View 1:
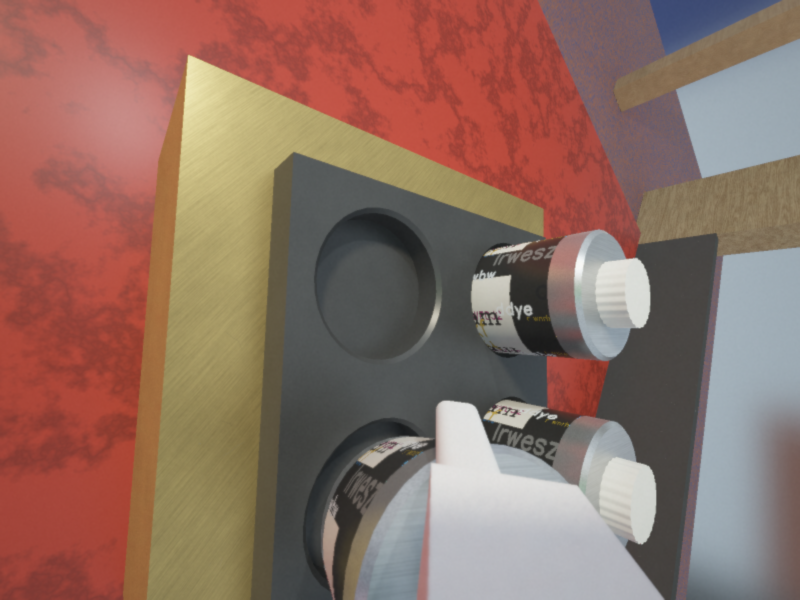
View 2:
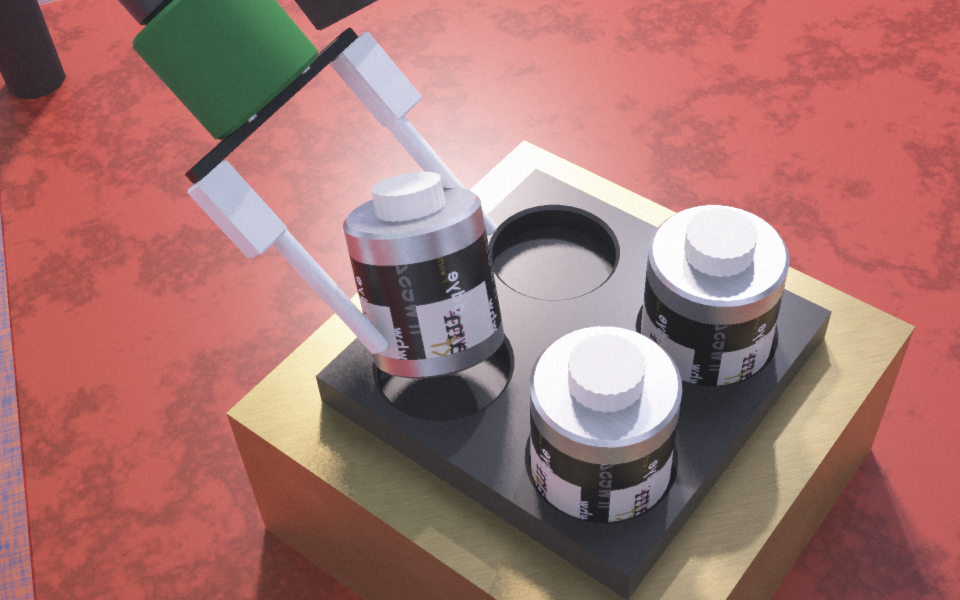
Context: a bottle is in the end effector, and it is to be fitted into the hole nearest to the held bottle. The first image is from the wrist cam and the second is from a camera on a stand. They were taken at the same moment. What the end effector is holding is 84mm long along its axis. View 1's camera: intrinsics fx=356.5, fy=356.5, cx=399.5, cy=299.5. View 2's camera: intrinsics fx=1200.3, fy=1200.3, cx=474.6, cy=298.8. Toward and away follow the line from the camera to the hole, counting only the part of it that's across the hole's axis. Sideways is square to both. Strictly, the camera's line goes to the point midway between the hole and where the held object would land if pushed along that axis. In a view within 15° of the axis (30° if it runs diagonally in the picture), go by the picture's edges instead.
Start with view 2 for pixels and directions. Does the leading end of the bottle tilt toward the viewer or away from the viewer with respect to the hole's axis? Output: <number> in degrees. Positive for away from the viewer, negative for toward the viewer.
-26
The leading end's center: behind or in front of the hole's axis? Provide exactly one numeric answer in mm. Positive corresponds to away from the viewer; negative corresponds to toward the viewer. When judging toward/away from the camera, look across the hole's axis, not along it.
-2.4
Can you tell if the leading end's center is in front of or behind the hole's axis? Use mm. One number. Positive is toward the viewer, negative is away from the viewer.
2.4
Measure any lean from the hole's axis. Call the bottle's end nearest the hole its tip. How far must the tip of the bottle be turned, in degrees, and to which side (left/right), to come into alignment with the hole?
5 degrees, left
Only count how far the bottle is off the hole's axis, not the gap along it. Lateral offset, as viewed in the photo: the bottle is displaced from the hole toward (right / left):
Left
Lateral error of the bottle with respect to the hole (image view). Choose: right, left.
Left
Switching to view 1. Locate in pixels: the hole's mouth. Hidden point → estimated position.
(380, 502)
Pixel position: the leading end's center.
(402, 522)
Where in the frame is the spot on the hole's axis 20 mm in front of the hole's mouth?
(411, 522)
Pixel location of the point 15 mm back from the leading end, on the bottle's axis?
(415, 533)
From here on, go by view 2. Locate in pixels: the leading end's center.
(439, 348)
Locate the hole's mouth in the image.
(443, 362)
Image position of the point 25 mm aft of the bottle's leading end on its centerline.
(429, 301)
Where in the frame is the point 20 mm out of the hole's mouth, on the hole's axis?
(440, 336)
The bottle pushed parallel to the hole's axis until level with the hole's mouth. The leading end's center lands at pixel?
(441, 366)
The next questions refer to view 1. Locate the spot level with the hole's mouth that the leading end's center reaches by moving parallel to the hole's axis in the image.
(381, 508)
